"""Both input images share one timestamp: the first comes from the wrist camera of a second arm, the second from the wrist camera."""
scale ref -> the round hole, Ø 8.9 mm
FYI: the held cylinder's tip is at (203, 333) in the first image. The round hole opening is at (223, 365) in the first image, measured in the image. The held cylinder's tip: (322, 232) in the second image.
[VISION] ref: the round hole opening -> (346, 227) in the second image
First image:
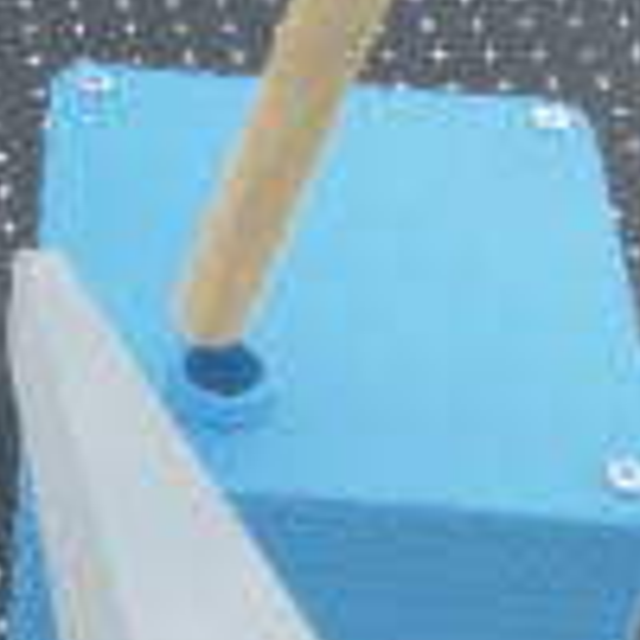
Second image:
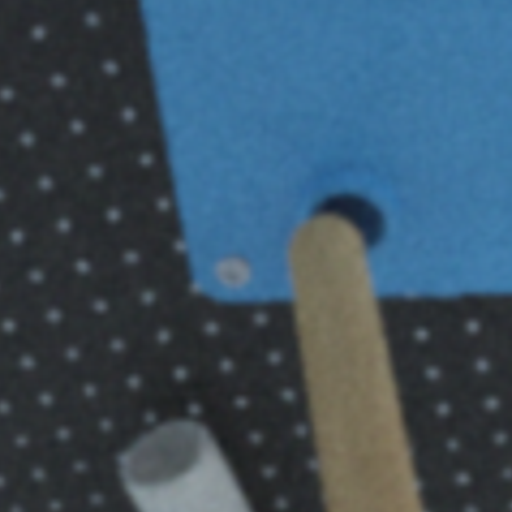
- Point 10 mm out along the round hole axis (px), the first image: (233, 295)
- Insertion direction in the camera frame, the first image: [-0.04, 0.79, 0.61]
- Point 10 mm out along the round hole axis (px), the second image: (339, 277)
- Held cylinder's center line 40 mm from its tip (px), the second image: (365, 467)
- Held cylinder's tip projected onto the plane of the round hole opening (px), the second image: (324, 218)
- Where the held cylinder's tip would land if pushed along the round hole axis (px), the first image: (200, 354)
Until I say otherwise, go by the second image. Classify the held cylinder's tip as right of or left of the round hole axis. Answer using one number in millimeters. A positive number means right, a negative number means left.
-2.7
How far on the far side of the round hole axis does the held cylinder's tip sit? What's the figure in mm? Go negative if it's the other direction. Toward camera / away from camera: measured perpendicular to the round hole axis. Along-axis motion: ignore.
-0.9
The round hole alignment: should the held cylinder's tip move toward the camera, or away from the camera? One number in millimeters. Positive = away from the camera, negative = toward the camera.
0.9
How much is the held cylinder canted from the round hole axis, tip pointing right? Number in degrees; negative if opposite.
-11
